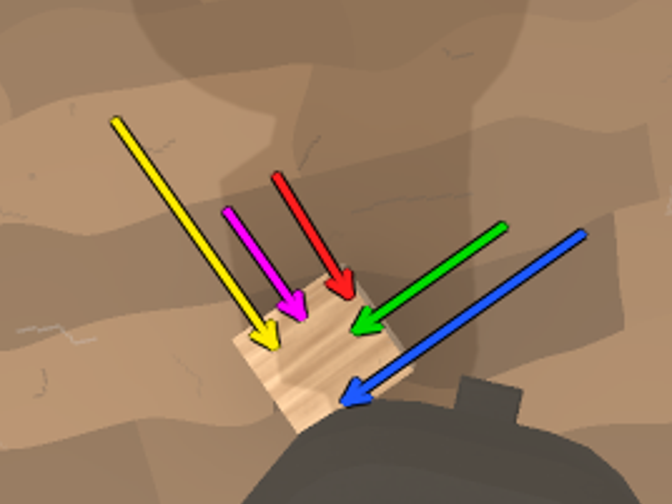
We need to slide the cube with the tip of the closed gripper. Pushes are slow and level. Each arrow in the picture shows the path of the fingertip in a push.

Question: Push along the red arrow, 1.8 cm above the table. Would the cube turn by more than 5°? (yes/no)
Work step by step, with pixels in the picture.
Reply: The push goes from (276, 176) to (349, 294).
In the picture, it goes mostly down.
The center of mass is at (325, 352).
The push's line passes right of the center of mass.
Pushing down, right of the center of mass, turns it clockwise.
Answer: yes
